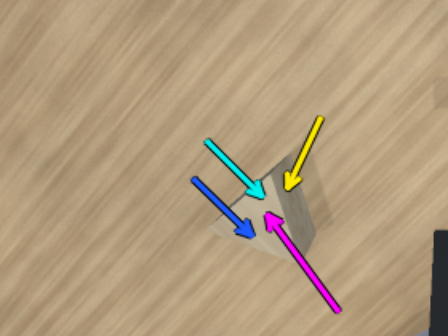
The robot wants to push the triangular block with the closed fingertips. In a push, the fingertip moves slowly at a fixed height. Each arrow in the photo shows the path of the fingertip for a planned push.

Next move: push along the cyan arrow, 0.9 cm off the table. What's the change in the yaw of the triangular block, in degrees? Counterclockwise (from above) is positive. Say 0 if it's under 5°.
0
